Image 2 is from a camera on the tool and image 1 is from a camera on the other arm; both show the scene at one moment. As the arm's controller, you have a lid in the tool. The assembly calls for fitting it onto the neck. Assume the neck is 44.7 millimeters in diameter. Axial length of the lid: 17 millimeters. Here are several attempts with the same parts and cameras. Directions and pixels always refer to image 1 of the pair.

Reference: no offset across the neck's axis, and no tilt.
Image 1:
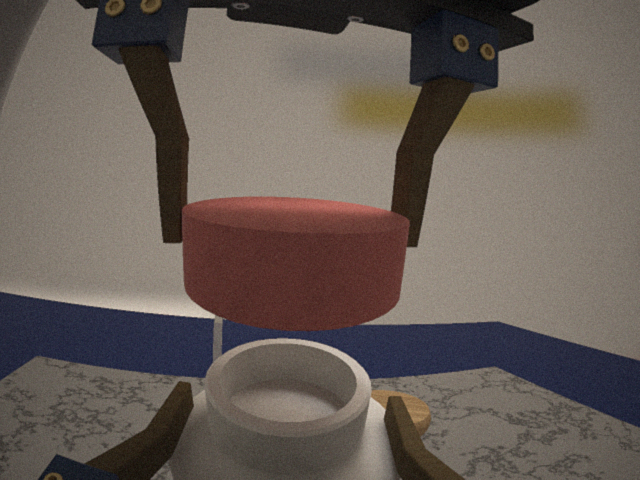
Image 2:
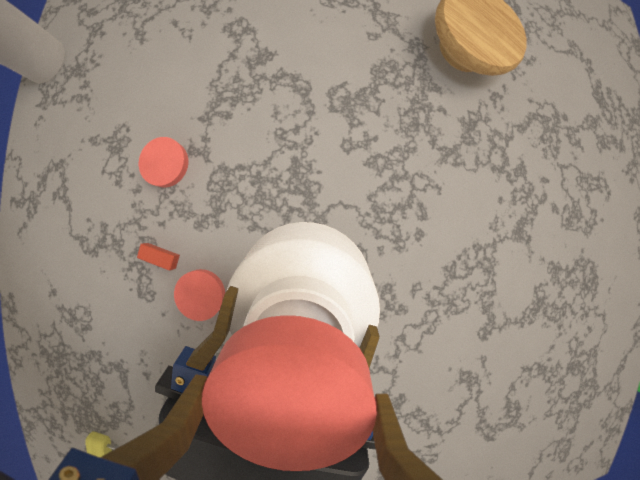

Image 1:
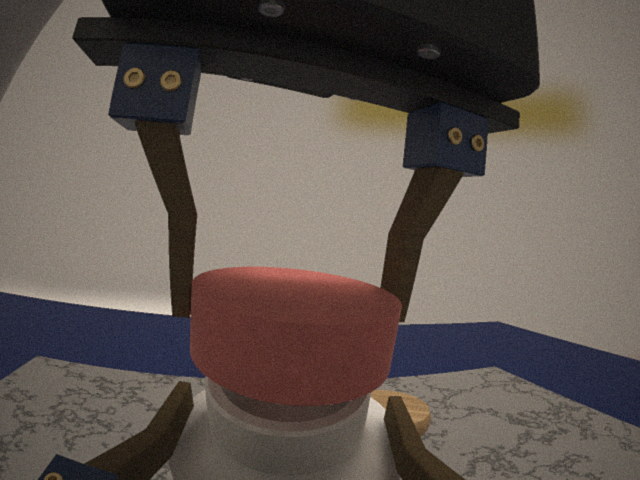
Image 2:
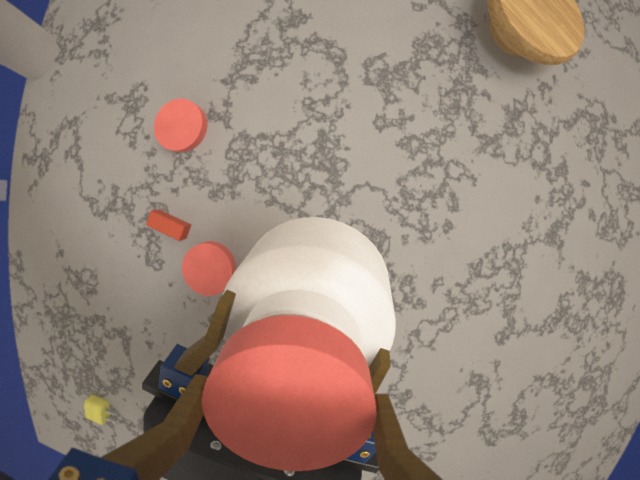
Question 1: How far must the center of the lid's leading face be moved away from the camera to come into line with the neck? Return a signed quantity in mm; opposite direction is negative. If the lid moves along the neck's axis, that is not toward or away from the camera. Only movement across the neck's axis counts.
0.6
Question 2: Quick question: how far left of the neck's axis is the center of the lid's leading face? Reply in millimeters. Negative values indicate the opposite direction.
-0.3
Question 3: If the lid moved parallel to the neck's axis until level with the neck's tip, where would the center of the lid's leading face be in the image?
[289, 378]

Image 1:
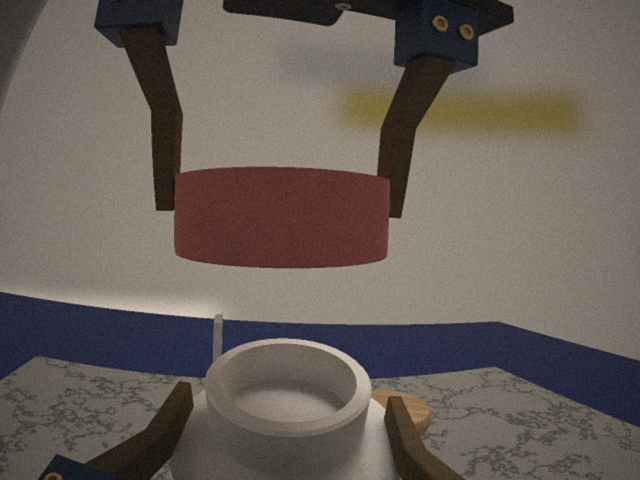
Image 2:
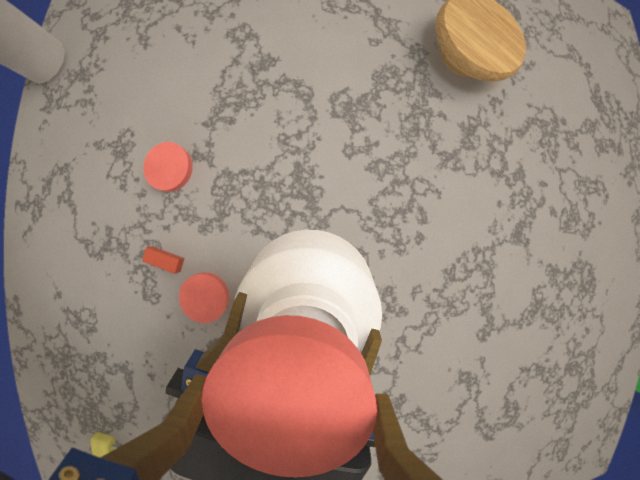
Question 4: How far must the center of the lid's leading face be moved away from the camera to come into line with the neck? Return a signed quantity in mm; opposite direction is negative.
-3.3
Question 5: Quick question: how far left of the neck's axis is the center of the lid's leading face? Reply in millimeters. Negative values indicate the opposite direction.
3.1
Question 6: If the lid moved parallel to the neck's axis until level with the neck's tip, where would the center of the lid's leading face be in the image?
[277, 369]

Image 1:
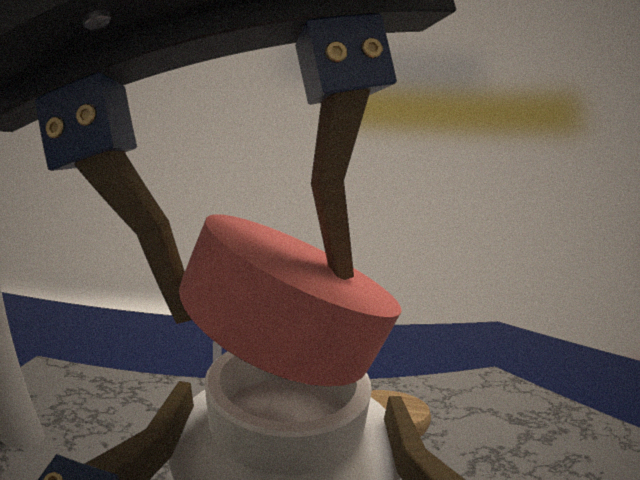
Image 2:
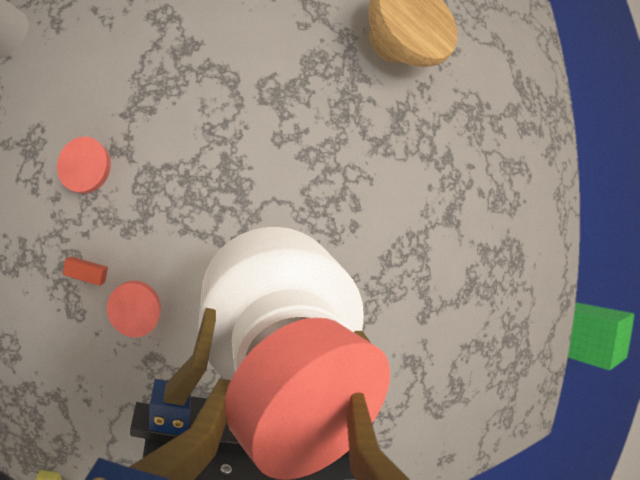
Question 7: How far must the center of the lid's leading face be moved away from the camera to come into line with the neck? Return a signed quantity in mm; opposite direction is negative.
-0.5
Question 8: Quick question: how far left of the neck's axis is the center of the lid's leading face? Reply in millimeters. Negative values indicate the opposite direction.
3.5
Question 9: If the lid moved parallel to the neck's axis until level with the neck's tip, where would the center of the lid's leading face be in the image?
[275, 375]

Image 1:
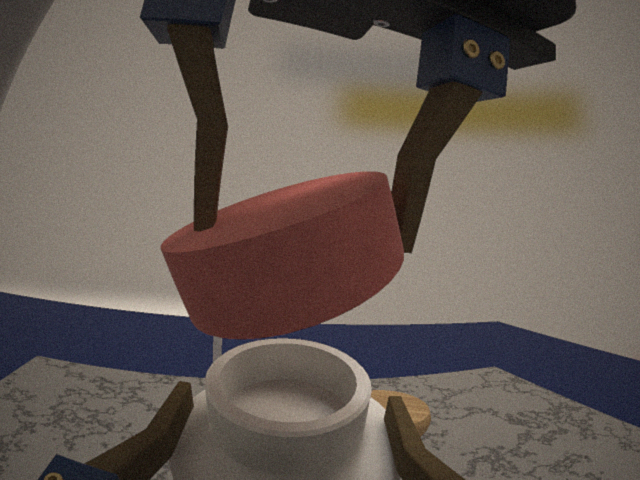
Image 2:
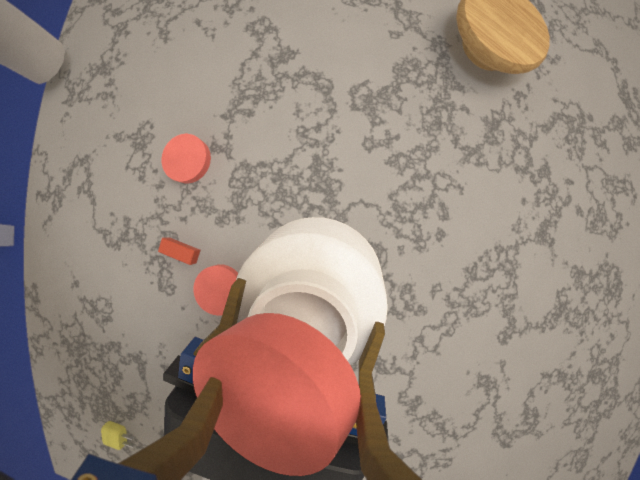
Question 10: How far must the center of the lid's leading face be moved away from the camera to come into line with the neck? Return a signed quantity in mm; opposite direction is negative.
2.3
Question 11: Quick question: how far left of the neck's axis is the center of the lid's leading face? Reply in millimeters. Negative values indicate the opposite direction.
-0.3
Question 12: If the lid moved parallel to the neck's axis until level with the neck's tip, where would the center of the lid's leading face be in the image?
[289, 381]

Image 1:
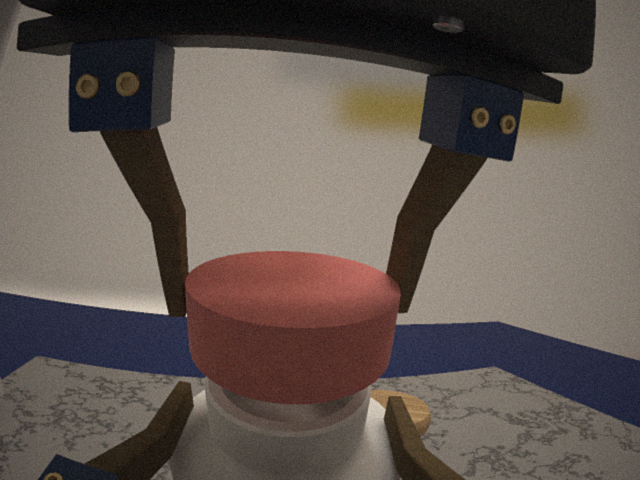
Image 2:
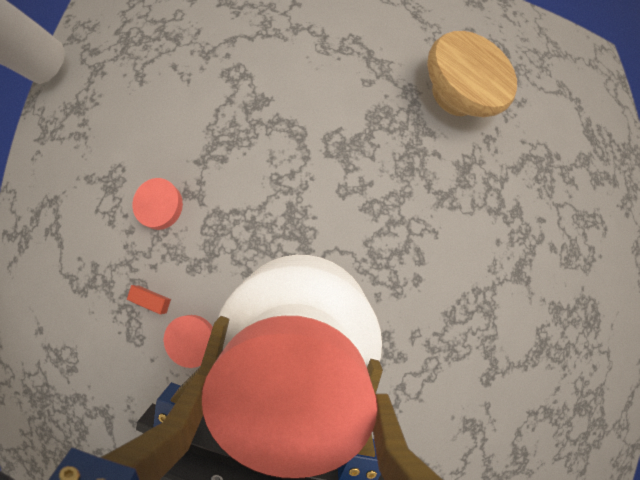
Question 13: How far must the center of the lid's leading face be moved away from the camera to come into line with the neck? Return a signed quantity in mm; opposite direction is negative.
-0.3
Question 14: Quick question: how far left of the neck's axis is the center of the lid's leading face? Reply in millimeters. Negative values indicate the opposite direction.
-0.2
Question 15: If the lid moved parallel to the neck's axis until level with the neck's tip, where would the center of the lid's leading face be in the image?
[289, 376]
